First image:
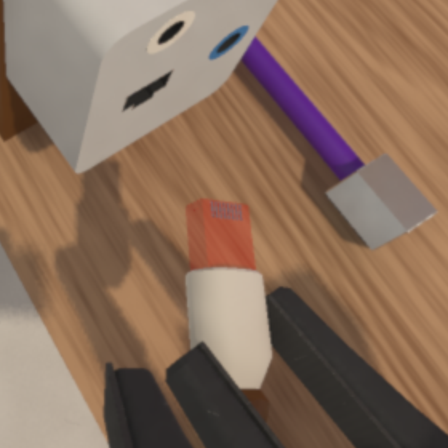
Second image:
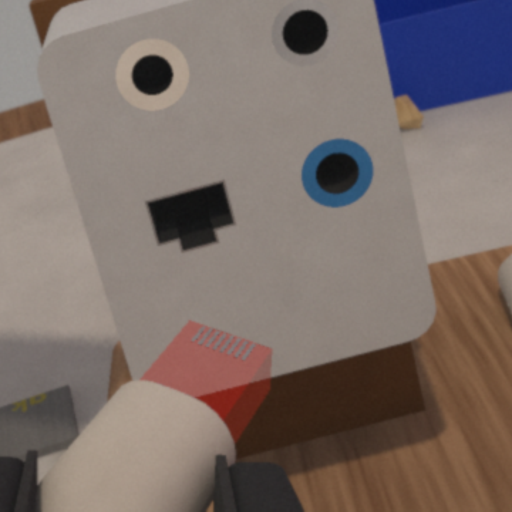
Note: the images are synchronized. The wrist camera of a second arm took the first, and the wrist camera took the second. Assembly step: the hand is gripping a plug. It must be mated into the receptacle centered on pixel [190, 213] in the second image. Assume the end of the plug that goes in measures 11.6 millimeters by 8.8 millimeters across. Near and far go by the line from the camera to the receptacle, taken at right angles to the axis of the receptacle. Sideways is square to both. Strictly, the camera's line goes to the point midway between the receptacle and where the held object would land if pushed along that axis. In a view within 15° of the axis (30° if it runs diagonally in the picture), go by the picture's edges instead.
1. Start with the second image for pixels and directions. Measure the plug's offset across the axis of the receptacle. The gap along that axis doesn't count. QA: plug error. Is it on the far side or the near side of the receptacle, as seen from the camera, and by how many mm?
Far side, 9.1 mm

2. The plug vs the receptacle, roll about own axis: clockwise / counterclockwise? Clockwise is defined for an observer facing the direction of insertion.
Clockwise

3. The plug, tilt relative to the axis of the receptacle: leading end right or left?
Right

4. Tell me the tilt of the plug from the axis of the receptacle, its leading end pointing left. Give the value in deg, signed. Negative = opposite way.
-34
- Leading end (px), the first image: (216, 204)
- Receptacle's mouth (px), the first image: (147, 91)
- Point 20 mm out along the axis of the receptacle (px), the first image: (204, 162)
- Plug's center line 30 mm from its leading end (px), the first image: (230, 348)
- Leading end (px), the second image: (230, 353)
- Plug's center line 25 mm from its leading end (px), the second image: (131, 486)
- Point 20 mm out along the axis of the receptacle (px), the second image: (204, 266)
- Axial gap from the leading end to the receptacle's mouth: 27.9 mm
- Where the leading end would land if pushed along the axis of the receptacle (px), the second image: (206, 264)
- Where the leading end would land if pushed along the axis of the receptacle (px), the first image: (140, 109)
